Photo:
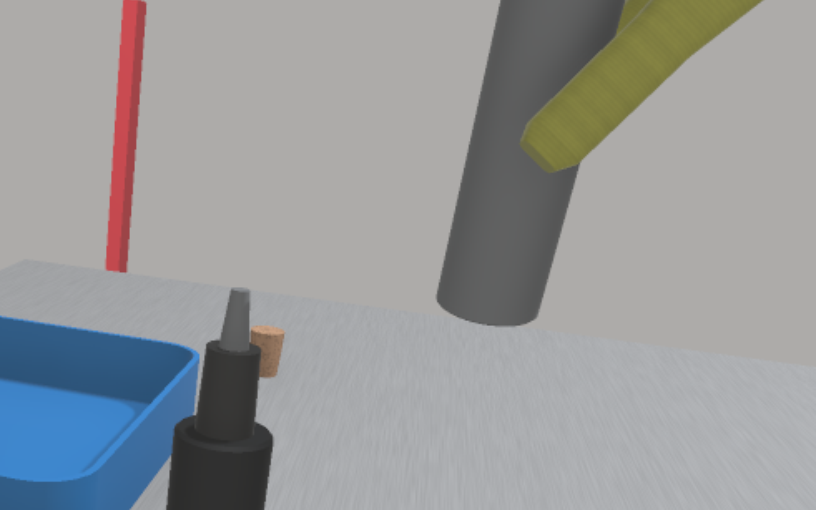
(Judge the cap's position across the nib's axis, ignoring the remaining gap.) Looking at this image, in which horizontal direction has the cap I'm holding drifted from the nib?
To the right.

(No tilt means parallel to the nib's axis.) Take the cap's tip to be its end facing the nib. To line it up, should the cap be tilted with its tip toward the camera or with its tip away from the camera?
Tilt it 10° with its tip toward the camera.

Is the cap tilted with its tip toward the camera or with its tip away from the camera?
It's tilted 10° with its tip away from the camera.
